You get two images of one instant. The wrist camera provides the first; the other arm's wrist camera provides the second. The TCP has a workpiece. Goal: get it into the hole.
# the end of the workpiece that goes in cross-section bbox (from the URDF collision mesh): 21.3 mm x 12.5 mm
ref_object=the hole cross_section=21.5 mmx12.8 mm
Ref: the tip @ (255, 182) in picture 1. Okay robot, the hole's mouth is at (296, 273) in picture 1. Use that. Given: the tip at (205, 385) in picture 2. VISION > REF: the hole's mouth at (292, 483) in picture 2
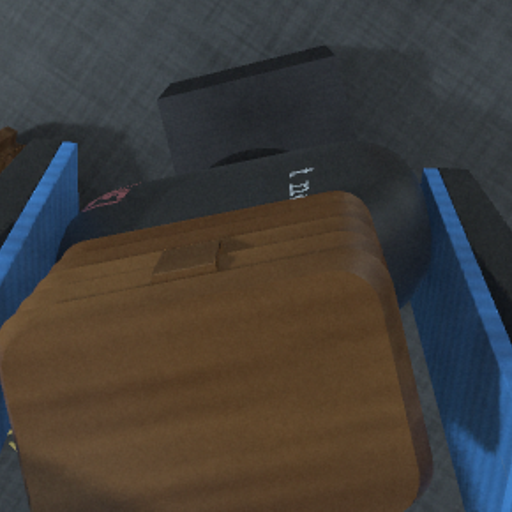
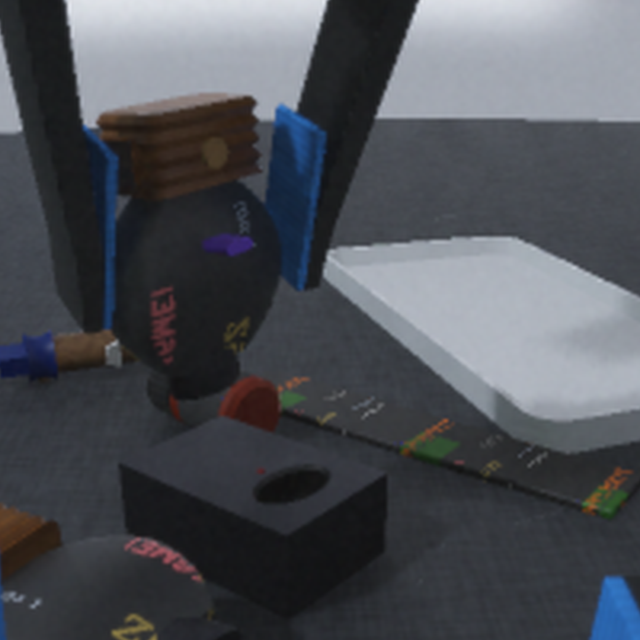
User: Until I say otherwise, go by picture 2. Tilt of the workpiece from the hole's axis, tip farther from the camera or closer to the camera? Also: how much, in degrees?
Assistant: 1° farther
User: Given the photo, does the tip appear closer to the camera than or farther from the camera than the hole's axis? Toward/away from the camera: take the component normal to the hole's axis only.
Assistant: Farther
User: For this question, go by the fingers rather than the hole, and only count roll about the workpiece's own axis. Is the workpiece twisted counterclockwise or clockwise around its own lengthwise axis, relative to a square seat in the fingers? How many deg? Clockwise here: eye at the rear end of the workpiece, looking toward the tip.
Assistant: 17° counterclockwise
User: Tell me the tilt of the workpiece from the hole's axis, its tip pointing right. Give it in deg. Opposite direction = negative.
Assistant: 3
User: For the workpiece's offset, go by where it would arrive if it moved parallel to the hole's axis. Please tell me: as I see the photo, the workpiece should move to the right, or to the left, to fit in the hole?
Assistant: To the right
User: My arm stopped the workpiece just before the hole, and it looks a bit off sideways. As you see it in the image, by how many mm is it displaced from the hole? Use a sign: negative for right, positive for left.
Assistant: +20.2 mm
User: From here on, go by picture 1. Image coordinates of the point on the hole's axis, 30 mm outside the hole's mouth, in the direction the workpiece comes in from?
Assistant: (306, 348)
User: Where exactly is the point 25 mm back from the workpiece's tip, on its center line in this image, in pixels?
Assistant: (245, 231)
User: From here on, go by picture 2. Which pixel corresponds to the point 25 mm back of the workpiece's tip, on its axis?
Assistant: (195, 289)
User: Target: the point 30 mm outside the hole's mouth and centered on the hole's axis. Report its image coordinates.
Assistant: (289, 367)
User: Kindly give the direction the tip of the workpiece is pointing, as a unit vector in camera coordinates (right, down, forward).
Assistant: [0.07, 0.93, 0.37]
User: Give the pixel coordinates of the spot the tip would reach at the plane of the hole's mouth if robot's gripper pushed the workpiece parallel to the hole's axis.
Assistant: (209, 457)
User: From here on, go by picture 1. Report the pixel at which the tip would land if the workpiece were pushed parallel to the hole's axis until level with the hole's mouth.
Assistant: (255, 155)
